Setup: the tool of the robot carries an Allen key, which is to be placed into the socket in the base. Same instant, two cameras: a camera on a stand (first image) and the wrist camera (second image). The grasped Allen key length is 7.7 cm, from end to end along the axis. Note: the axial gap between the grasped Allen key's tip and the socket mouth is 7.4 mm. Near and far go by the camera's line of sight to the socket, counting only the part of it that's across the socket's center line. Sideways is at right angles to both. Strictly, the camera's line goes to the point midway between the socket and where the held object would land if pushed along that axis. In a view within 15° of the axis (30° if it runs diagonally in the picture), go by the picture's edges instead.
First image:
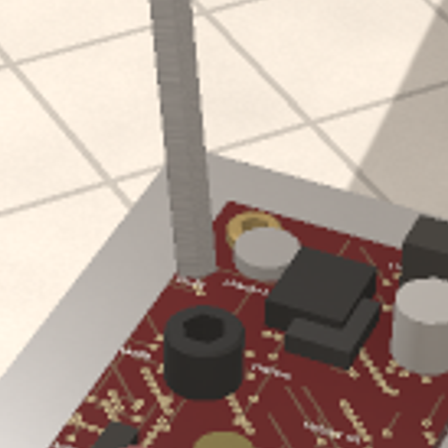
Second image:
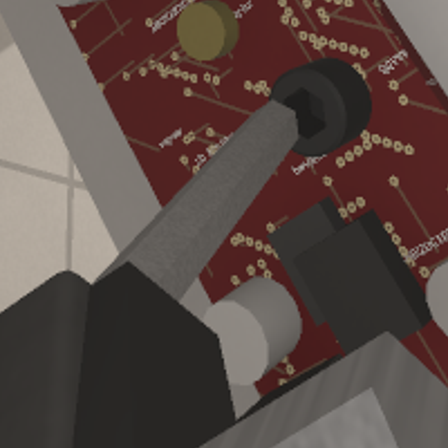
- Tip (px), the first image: (196, 270)
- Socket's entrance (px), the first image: (204, 328)
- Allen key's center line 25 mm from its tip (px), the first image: (174, 43)
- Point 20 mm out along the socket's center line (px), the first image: (210, 174)
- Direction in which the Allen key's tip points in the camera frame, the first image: [0.08, 0.90, 0.44]
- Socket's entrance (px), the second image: (304, 113)
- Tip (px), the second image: (276, 124)
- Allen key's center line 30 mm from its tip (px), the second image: (169, 252)
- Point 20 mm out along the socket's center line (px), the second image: (193, 165)
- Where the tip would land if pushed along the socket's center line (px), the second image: (312, 107)
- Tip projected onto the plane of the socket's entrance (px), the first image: (195, 325)
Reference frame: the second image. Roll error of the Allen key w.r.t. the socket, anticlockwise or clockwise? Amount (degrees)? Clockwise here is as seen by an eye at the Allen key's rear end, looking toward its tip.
0°
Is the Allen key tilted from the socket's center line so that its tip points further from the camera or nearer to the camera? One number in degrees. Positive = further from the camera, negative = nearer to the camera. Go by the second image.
13
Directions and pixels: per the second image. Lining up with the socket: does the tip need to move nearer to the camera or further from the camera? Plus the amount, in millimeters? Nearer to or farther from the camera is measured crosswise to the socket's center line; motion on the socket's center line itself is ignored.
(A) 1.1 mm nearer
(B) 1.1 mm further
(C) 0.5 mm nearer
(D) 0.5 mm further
B
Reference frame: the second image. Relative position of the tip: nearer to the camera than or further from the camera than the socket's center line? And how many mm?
Nearer, 1.1 mm
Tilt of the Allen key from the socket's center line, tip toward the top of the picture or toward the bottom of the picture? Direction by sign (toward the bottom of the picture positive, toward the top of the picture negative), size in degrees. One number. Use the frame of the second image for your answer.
-8
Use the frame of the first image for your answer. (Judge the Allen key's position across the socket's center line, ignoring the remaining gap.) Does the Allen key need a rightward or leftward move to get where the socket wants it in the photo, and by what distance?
Rightward, 1.0 mm
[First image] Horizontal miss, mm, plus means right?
-1.0 mm
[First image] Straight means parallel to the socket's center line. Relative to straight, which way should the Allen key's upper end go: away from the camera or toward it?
Its upper end should go toward the camera.
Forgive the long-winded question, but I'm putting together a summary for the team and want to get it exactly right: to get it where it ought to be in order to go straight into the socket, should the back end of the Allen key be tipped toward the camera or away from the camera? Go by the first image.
Toward
